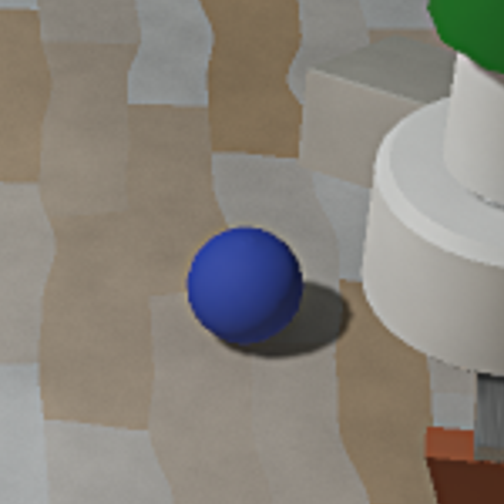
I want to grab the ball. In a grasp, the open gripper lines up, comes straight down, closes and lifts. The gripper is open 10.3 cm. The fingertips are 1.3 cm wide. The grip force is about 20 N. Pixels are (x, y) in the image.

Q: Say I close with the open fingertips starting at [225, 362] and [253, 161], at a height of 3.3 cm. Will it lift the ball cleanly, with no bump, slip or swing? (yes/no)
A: no
